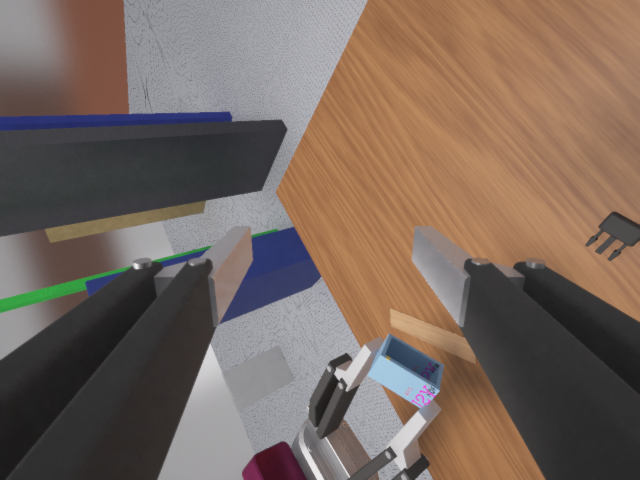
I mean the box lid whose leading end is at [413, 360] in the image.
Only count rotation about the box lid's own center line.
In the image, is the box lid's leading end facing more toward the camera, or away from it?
Toward
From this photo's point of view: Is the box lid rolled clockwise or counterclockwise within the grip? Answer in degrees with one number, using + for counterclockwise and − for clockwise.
28
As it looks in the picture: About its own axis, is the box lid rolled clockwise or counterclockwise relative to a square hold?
Counterclockwise
